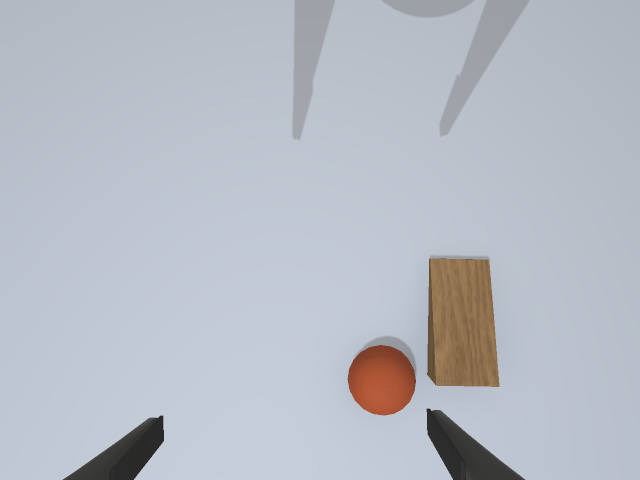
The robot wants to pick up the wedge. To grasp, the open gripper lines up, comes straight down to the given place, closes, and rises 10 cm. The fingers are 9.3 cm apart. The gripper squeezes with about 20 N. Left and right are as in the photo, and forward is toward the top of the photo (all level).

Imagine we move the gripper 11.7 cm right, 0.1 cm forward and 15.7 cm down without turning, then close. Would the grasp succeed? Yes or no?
Yes

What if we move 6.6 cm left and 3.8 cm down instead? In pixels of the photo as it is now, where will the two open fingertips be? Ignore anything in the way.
[48, 389] and [256, 383]

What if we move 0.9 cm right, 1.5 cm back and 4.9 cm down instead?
[222, 413] and [418, 408]

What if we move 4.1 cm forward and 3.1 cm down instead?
[192, 299] and [407, 293]

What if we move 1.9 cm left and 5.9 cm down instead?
[170, 374] and [356, 369]
